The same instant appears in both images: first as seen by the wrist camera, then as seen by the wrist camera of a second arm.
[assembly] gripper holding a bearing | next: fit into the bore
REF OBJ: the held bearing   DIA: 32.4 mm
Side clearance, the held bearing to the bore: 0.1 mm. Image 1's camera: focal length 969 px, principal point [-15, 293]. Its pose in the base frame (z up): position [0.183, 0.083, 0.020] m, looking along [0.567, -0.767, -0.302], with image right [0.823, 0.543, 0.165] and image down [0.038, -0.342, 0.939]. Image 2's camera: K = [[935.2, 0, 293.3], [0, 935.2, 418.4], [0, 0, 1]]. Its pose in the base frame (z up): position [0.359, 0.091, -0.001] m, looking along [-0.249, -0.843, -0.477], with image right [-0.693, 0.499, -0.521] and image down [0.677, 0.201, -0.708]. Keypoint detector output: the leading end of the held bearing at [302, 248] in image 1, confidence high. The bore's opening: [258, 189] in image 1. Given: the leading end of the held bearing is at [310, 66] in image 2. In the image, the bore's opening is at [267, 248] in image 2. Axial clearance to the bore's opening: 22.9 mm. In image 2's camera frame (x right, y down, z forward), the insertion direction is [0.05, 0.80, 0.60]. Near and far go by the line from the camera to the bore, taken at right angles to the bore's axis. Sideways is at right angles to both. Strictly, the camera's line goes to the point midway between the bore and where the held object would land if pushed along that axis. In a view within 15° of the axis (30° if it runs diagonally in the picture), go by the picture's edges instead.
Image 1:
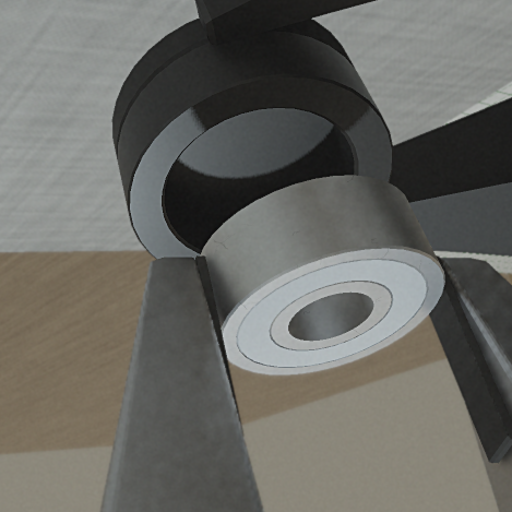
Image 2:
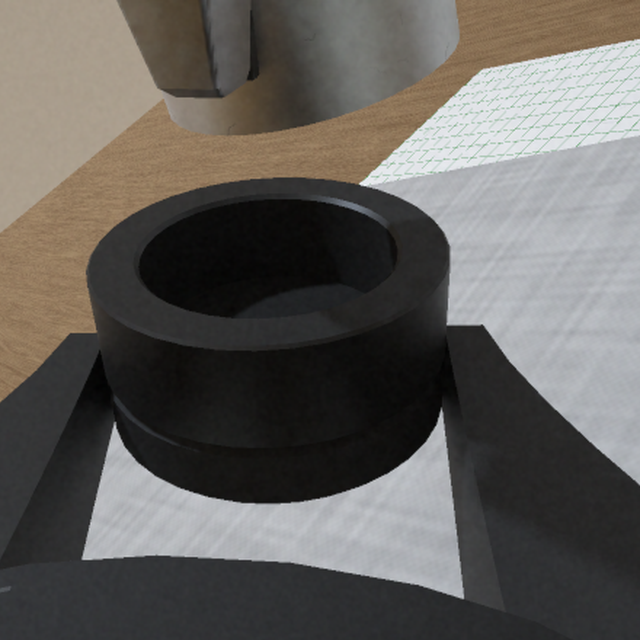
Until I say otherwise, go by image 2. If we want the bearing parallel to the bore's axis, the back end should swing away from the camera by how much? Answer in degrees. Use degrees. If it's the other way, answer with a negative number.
1.4
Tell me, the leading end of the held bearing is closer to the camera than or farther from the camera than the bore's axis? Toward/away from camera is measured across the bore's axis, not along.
closer
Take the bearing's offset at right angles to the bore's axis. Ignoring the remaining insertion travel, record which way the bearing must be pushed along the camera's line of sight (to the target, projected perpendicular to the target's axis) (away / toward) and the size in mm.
Away, 2.7 mm
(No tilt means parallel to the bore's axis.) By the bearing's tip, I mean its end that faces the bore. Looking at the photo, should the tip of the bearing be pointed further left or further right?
It should be pointed further left.
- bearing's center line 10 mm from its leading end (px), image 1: [324, 301]
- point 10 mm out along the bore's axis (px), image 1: [272, 226]
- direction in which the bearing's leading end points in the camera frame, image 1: [-0.13, -0.81, 0.57]
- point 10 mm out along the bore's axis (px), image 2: [262, 173]
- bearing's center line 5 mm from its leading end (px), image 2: [298, 20]
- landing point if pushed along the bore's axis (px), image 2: [317, 256]
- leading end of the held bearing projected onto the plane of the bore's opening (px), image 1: [266, 158]
